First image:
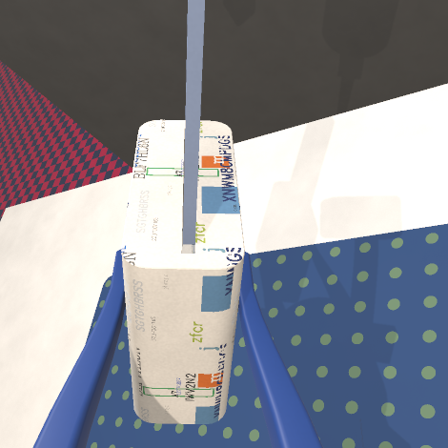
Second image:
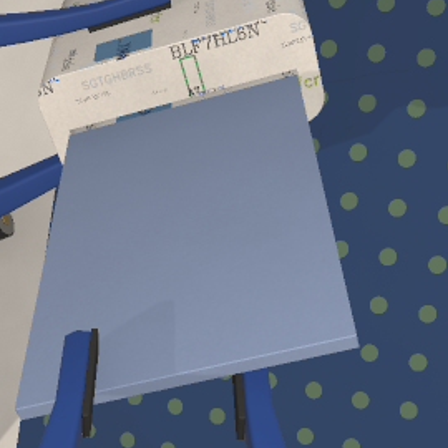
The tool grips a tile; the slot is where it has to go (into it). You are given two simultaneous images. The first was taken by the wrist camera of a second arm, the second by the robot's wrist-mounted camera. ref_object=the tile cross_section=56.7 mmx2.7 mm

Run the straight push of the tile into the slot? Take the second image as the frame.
Yes. It's lined up and straight, so guide it straight in.

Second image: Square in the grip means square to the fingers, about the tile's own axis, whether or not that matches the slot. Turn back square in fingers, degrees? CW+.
+17°

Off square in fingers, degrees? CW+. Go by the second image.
-17°

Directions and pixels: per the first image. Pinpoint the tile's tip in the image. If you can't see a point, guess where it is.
(189, 174)

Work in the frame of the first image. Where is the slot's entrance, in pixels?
(189, 181)

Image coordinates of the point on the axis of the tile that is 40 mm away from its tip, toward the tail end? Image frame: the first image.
(194, 13)

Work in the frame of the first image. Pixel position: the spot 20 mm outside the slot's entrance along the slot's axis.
(191, 111)

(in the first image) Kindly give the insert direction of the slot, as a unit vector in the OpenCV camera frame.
[-0.01, 0.75, 0.66]

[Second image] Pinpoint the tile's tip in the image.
(182, 110)

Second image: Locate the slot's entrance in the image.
(182, 105)

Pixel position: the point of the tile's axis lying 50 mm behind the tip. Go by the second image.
(182, 218)

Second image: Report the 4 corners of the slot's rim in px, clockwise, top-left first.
(68, 130), (296, 68), (299, 80), (73, 141)

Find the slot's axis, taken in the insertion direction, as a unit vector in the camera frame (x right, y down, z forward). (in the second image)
[0.00, -0.64, 0.77]

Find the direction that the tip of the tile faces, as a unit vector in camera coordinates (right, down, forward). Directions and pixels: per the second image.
[0.00, -0.64, 0.77]

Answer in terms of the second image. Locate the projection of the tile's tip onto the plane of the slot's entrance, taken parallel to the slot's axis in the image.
(182, 105)

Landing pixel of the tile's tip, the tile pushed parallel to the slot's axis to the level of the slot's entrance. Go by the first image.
(189, 181)
